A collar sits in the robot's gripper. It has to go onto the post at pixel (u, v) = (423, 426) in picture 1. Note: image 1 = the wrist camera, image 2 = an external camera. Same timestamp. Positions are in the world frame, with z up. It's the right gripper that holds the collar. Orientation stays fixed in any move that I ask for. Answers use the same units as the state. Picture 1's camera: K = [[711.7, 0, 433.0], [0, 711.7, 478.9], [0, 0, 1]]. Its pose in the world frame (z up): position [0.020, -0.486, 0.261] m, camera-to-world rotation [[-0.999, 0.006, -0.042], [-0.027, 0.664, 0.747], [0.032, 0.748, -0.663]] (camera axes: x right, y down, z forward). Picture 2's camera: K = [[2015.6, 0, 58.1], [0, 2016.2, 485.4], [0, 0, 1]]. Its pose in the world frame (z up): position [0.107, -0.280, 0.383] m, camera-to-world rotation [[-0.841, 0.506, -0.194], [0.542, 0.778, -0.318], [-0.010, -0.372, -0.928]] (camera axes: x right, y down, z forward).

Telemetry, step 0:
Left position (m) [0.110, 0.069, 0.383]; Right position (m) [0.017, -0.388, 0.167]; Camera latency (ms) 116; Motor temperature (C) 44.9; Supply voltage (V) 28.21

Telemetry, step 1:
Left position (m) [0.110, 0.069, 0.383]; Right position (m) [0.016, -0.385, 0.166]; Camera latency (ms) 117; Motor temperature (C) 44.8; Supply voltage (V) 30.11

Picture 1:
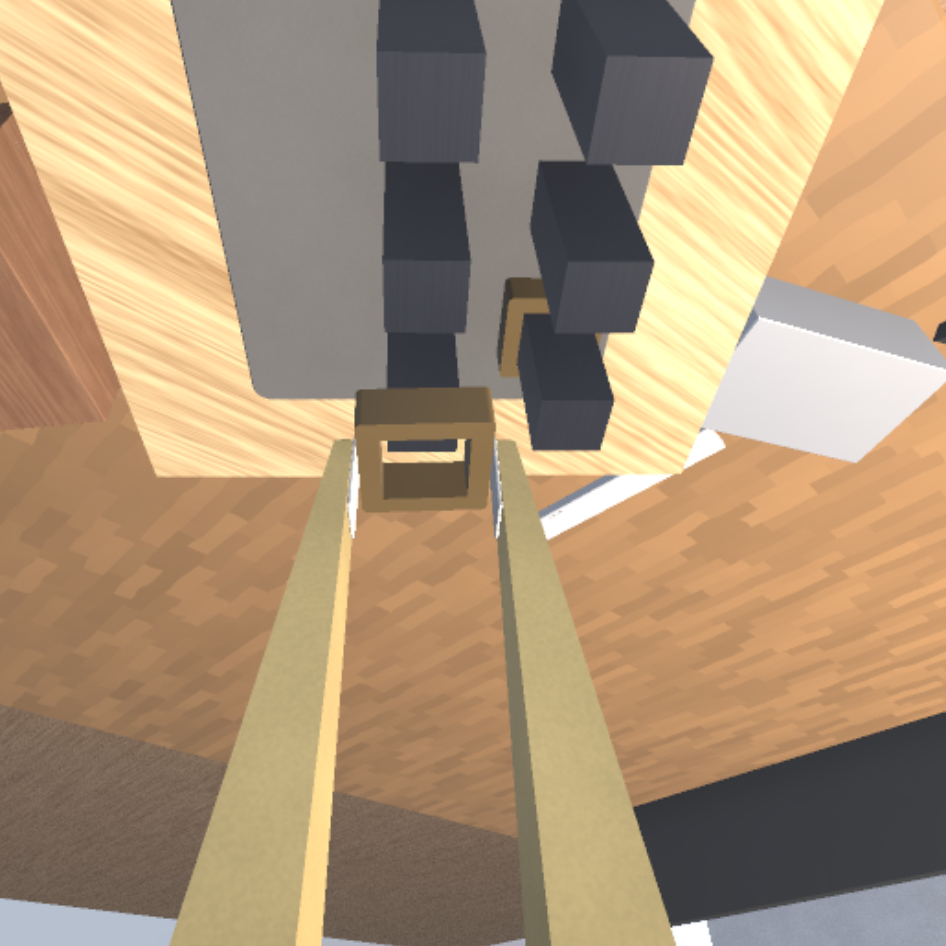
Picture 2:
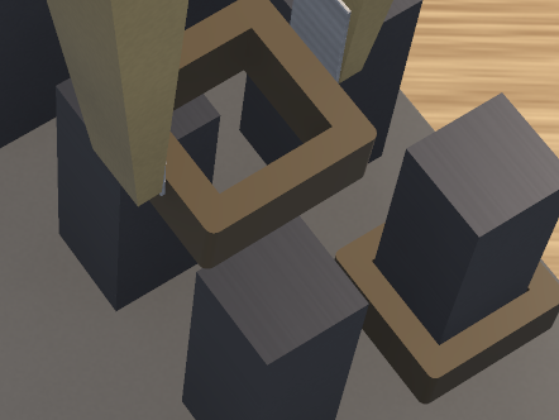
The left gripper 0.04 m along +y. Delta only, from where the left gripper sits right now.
[0.000, 0.040, 0.000]
